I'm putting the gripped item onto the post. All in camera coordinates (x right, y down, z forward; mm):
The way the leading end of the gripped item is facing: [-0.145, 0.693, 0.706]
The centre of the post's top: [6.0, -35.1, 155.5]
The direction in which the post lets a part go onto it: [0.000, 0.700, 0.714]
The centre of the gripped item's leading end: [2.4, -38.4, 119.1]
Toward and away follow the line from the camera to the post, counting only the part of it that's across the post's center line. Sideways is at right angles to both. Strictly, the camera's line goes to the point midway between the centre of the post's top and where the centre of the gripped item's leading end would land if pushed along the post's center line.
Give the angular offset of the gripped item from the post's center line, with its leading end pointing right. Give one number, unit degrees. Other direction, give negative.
-8
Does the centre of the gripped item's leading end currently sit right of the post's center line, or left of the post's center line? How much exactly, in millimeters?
left, 2.8 mm
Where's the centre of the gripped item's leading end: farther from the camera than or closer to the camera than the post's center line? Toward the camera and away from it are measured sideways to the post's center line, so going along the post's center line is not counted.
closer
